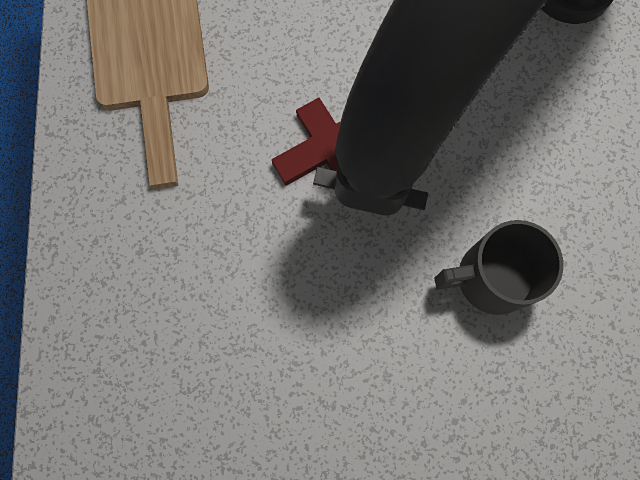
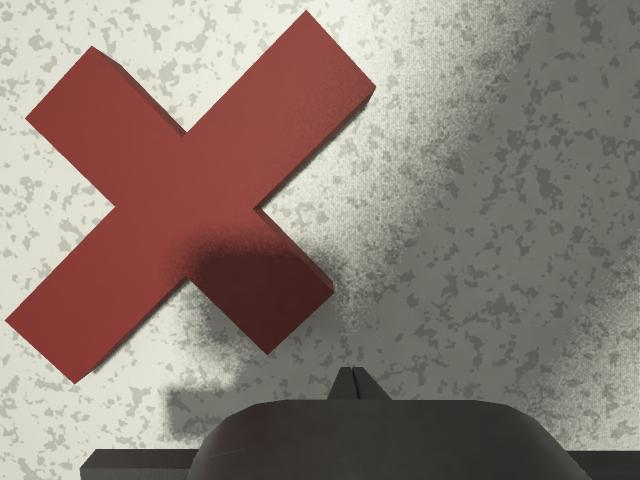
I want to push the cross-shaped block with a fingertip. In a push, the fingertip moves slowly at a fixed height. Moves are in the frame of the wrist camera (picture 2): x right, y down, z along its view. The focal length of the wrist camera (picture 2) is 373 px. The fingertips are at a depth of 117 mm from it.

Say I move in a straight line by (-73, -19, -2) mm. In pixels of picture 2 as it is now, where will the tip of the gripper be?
(116, 313)

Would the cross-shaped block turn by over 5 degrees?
Yes
